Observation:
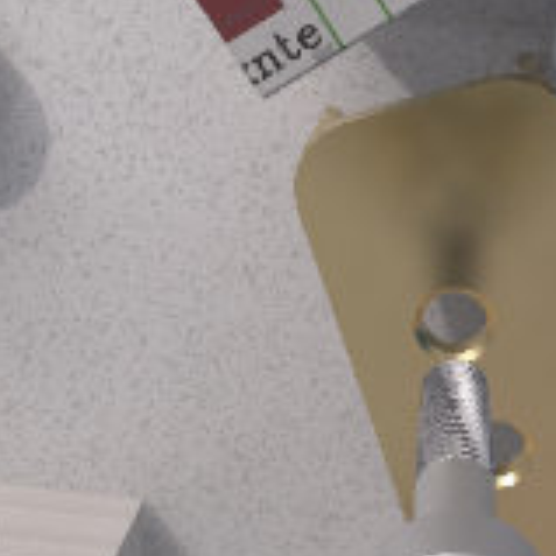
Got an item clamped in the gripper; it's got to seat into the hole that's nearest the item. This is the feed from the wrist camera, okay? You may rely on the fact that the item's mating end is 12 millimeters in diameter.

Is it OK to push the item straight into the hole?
Yes. It's lined up and straight, so guide it straight in.
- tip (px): [455, 388]
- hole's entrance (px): [455, 326]
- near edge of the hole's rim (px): [455, 294]
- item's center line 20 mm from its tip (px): [455, 449]
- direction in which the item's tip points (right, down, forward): [0.00, -0.32, 0.95]
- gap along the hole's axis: 26 mm
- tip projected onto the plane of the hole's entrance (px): [455, 325]
